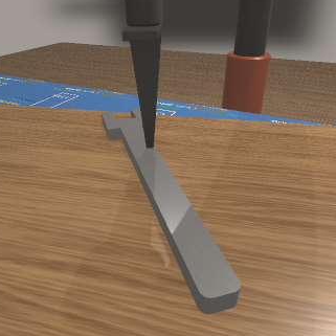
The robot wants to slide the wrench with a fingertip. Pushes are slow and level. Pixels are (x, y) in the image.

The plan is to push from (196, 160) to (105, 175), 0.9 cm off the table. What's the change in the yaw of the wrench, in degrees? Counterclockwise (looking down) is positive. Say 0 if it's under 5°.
-24
